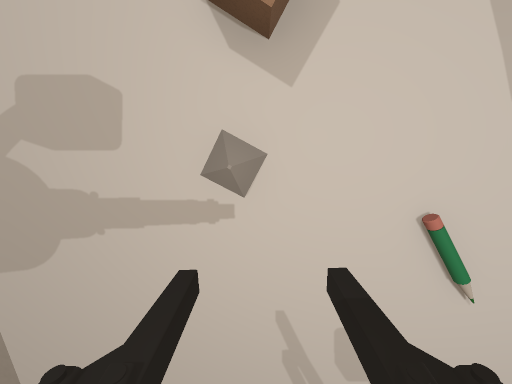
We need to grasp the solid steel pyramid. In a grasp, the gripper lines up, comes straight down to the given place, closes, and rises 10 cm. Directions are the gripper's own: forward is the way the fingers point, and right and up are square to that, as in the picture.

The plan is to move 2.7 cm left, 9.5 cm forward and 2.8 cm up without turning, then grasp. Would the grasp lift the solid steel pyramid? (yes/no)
no

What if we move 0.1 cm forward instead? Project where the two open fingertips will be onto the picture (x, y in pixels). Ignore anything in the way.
(199, 279) and (326, 278)

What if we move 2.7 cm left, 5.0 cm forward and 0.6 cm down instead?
(182, 245) and (266, 244)

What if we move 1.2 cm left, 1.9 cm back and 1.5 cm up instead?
(148, 276) and (311, 274)

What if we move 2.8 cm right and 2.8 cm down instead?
(257, 329) and (380, 328)
